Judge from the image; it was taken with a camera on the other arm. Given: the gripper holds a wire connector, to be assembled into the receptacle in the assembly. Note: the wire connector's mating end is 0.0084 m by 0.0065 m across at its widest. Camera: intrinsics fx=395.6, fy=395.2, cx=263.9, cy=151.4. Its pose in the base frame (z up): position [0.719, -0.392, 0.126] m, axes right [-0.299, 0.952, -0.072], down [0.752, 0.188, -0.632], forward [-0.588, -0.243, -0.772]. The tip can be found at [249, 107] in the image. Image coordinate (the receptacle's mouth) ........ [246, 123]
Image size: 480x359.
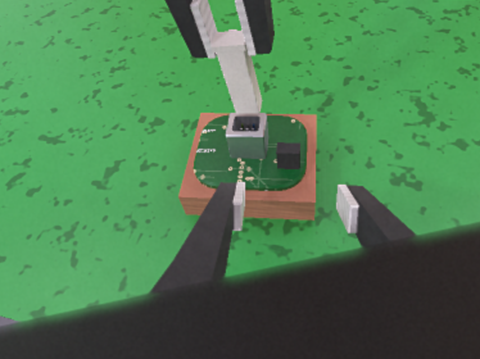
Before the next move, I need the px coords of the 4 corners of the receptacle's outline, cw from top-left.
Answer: [234, 115], [260, 116], [258, 131], [231, 131]

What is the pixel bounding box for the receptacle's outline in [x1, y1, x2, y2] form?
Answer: [231, 115, 260, 131]

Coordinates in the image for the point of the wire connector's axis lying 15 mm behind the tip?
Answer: [239, 73]

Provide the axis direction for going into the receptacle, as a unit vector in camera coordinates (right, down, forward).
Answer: [0.07, 0.63, 0.77]

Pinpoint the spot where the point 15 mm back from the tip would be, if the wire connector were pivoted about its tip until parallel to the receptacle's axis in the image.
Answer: [244, 72]

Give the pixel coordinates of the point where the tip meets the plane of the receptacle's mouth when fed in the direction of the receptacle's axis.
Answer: [250, 113]

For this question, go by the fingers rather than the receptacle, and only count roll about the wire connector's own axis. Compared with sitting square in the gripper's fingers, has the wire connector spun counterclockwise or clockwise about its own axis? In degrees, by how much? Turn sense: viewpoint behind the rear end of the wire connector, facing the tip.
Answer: 0.0°

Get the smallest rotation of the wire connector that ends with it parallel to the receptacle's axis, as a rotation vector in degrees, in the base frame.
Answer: [-6, -2, 0]

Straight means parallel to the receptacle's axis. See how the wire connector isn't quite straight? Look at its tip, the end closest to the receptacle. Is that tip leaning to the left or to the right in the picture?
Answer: Right

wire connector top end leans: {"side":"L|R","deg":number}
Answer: {"side":"L","deg":5.9}

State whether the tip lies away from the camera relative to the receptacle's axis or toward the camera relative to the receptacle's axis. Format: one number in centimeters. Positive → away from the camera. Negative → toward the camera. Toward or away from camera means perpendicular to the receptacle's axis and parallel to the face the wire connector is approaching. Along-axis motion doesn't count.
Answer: 0.43

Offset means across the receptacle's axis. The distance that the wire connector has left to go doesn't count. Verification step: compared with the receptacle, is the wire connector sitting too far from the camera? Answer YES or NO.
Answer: YES

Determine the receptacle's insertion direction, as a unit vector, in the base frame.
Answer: [0.00, 0.00, -1.00]

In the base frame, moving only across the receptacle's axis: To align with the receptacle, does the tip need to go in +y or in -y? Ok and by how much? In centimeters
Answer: 0.01 cm +y

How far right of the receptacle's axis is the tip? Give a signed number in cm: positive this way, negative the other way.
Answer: 0.19

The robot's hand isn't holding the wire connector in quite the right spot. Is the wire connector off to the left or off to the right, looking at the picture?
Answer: It's off to the right.

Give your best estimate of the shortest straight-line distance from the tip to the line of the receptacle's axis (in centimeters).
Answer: 0.47
